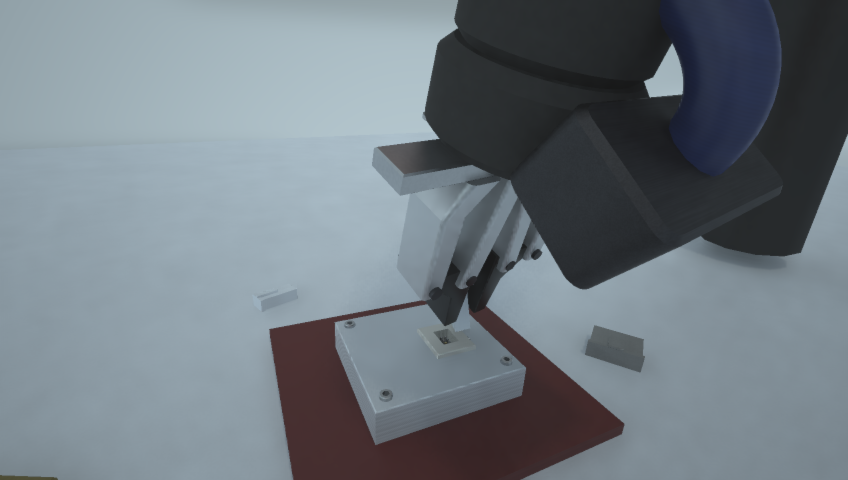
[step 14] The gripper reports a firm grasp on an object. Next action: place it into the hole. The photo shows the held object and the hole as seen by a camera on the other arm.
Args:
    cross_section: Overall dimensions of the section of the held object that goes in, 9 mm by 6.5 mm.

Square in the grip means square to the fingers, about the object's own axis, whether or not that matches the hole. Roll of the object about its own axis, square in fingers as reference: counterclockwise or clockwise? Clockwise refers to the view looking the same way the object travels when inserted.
clockwise
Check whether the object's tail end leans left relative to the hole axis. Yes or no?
yes
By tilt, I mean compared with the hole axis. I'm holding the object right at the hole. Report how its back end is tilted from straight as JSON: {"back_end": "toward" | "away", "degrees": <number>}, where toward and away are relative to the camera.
{"back_end": "toward", "degrees": 6.0}
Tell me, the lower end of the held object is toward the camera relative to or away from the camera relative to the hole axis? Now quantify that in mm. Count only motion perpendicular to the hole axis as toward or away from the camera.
4.6 mm away
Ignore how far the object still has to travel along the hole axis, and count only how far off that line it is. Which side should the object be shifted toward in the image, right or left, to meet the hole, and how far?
Left, 5.4 mm
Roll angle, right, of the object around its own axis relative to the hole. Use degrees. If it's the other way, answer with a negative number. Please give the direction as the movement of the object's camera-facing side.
-11.6
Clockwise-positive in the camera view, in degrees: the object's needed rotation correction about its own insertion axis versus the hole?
-11.6°
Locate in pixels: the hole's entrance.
[445, 336]
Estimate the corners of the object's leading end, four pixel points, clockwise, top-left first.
[449, 320], [463, 316], [470, 328], [455, 332]
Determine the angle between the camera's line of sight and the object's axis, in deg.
52.4
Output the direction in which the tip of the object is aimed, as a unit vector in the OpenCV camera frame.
[0.12, 0.90, 0.42]
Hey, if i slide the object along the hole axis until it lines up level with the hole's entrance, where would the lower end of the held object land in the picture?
[459, 331]
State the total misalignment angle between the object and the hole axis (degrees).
10.6
